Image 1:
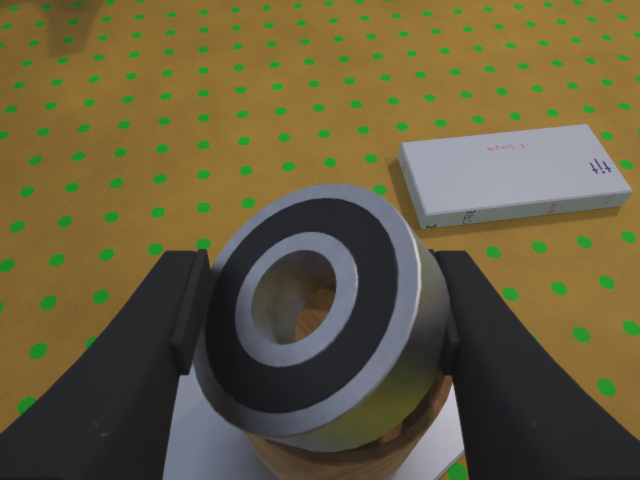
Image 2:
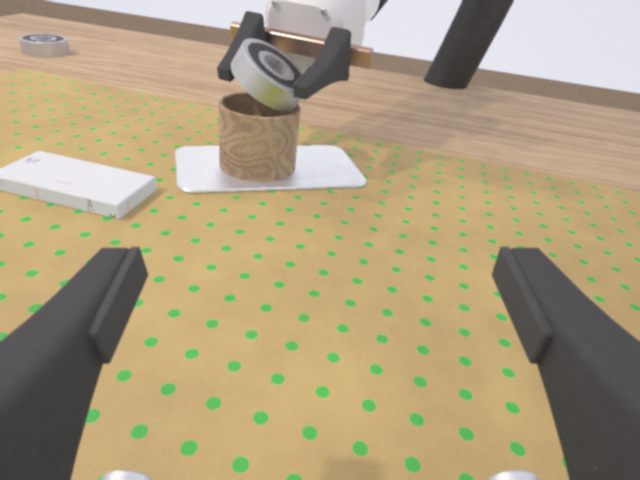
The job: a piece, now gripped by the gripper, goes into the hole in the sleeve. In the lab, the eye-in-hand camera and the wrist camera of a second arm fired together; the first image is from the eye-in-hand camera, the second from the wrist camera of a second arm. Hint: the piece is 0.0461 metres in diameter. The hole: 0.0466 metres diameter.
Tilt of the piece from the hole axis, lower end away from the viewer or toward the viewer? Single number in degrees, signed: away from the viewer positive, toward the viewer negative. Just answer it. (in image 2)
13

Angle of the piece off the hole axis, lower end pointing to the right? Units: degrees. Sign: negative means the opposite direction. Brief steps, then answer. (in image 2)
Lower end at [264, 84]
10 mm back along its center line: [272, 71]
If it were straight, that would be at [265, 67]
The difference has a component of 7.9 px to the right
At about 1.67 px/mm, that's 7.9 / 1.67 = 4.7 mm
Its tail end leans asin(4.7 / 10) = 28° that way, so its lower end points to the left
Answer: -28

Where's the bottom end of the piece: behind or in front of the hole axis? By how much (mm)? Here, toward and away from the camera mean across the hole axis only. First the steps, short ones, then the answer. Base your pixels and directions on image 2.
Image 2: lower end at [264, 84], hole at [260, 104]
Image 1: lower end at [333, 323], hole at [336, 337]
Let g be the gap along the axis, d the offset away from image 2's camera, and s the offset to the right in image 2
s ≈ 2.2 mm
In image 2 it looks 11.9 mm out along the axis: 0.95 g + 0.3 d = 11.9
In image 1 it looks 2.5 mm out along the axis: 0.4 g - 0.76 d - 0.51 s = 2.5
Solving: g = 12.0 mm, d = 1.6 mm
Answer: 1.6 mm behind

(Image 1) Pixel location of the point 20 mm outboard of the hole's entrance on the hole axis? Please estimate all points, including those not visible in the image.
[340, 292]

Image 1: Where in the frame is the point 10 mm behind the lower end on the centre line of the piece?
[305, 304]

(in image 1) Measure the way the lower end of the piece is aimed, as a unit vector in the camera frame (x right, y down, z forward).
[0.51, 0.46, 0.73]

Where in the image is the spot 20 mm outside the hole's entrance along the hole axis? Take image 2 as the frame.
[261, 71]

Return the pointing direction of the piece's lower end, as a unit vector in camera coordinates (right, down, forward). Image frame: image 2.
[-0.58, 0.58, 0.57]

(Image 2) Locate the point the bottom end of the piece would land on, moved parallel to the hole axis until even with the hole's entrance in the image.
[263, 103]

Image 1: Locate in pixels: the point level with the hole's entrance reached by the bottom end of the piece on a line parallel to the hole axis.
[331, 348]

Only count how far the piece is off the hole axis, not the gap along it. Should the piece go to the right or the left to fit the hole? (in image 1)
It should go to the right.

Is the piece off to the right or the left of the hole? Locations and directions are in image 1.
It's off to the left.

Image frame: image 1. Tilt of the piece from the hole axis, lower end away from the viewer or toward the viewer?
away

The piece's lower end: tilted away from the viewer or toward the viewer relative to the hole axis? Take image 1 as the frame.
away

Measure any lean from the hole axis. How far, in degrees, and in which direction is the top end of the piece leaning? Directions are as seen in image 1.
30° to the left

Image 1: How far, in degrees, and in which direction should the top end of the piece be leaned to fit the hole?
30° to the right
